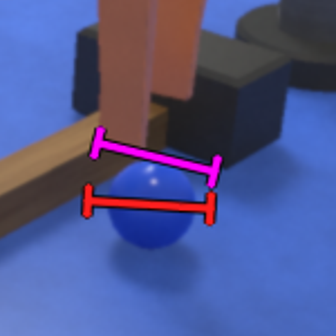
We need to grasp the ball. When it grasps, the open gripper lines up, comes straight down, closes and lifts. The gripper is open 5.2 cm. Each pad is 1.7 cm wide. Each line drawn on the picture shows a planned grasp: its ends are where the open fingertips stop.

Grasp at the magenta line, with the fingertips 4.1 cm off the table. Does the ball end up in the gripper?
No
